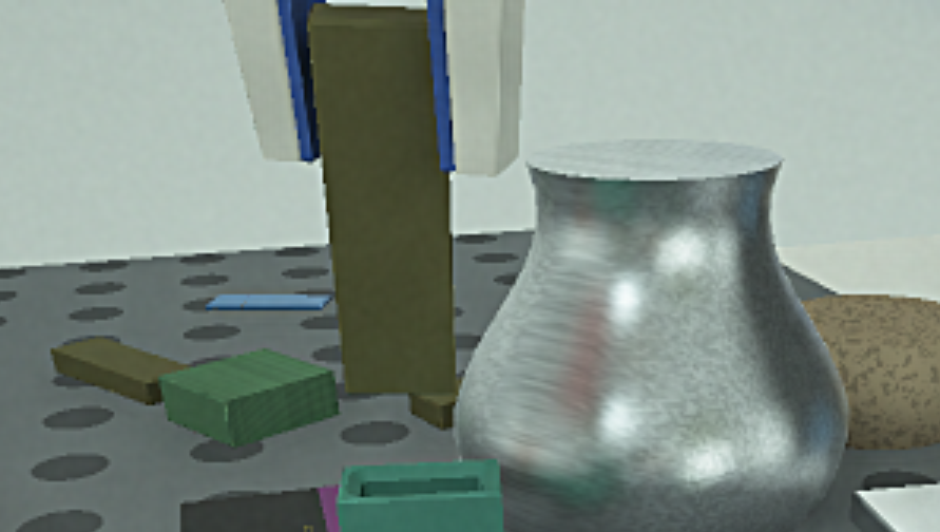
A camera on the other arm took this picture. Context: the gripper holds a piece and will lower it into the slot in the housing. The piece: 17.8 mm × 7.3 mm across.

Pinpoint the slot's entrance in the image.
(420, 479)
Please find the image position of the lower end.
(401, 384)
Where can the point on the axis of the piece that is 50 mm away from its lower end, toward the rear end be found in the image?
(379, 44)
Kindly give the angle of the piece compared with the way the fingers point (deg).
7°
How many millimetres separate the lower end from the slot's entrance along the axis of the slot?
9.7 mm
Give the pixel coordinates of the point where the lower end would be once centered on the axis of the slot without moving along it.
(414, 418)
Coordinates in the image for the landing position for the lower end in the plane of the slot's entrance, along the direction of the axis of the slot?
(407, 441)
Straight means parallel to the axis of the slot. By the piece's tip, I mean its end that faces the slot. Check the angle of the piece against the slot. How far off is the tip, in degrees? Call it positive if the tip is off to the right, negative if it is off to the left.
-2°
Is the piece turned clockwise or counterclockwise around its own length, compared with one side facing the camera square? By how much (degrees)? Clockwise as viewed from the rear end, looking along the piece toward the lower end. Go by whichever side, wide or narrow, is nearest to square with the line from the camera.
clockwise, 3°
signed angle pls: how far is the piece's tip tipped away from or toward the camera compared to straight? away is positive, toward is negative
+12°
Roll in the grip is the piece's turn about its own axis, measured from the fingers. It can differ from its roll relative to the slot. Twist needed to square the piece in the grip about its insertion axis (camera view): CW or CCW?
CW
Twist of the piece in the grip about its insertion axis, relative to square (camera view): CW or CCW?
CCW
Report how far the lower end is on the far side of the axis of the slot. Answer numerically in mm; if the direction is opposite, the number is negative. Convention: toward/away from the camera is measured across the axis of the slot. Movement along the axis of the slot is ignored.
17.1
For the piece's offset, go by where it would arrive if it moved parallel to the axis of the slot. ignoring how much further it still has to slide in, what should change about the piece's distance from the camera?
make it closer
